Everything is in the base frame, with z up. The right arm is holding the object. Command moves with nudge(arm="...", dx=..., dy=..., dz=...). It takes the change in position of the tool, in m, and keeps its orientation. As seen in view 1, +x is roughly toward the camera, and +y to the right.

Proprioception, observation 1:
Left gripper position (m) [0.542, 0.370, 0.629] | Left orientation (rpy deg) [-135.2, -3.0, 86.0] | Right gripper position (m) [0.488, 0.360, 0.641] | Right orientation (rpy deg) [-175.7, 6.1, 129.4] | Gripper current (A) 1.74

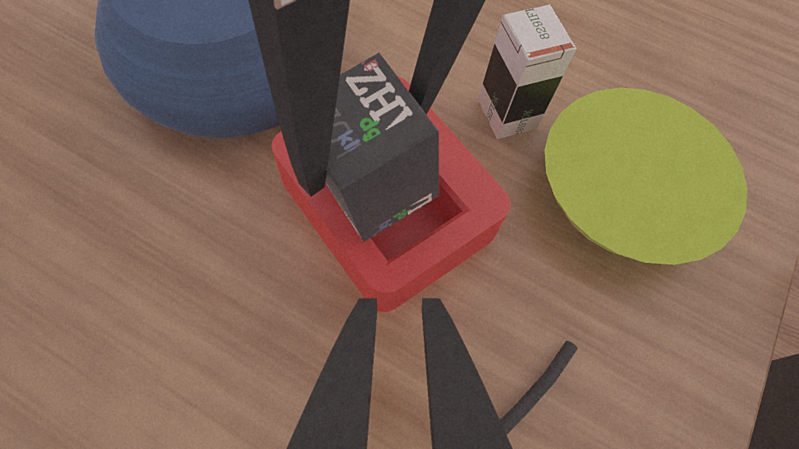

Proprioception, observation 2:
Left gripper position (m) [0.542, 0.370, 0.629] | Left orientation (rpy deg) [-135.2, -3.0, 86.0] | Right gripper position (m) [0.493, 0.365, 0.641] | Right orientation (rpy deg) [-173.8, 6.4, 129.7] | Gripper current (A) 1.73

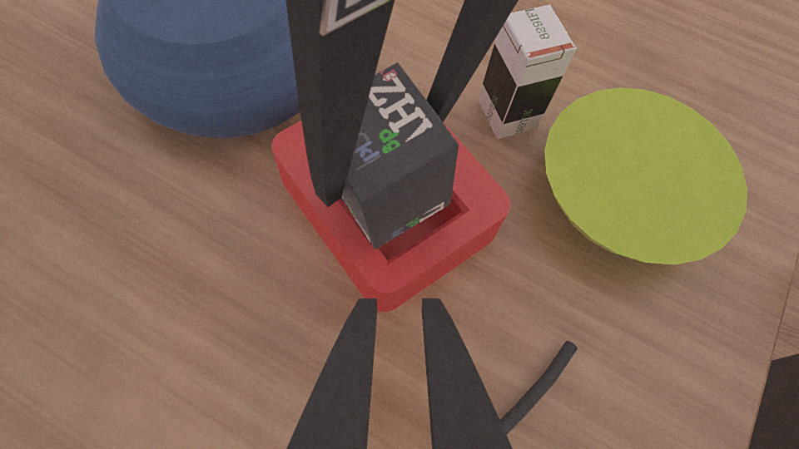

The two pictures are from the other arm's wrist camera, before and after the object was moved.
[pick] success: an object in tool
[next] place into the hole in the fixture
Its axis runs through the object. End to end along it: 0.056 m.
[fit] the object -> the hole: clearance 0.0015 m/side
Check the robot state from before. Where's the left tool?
[0.542, 0.370, 0.629]
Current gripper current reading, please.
1.73 A
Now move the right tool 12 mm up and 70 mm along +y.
nudge(arm="right", dx=0.000, dy=0.070, dz=0.012)
